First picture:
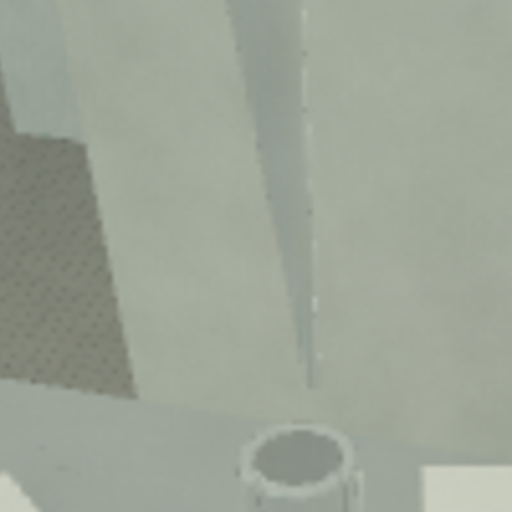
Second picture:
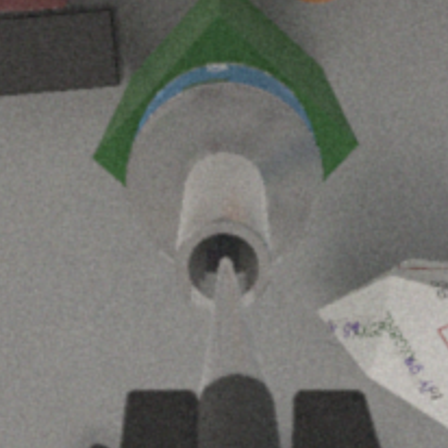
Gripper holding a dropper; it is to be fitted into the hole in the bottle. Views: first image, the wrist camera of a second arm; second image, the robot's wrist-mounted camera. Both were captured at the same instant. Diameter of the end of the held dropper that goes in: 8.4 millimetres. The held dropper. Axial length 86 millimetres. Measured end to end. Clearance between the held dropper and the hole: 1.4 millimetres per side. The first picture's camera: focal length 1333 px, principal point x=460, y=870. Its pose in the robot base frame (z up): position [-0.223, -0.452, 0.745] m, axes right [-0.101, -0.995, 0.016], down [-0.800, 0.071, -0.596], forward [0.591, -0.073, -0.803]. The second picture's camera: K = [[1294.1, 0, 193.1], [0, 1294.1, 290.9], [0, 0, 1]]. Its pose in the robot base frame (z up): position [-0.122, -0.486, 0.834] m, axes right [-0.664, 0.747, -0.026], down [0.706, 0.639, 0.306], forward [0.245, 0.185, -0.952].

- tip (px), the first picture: x=312, y=385
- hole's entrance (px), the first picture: x=298, y=457
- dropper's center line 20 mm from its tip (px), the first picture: x=292, y=218
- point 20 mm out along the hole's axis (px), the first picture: x=284, y=311
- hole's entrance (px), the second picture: x=223, y=267
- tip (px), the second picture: x=225, y=263
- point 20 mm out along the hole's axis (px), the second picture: x=222, y=308
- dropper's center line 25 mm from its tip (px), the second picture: x=230, y=324
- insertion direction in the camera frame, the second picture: [0.03, -0.31, 0.95]
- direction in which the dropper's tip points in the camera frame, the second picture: [0.00, -0.33, 0.94]
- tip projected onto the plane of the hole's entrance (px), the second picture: x=225, y=240
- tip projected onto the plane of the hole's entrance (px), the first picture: x=320, y=473

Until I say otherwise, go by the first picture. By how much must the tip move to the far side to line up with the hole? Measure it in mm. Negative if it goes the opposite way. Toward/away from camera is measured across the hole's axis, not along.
3.6

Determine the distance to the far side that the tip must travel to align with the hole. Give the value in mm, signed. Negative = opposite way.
3.6

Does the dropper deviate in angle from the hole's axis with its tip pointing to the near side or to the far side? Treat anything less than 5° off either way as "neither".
neither

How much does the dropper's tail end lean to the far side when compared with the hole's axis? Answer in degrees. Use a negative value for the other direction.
0

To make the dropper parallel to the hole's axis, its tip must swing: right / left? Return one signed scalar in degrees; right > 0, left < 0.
-2

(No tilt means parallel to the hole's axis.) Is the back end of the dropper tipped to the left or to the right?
left
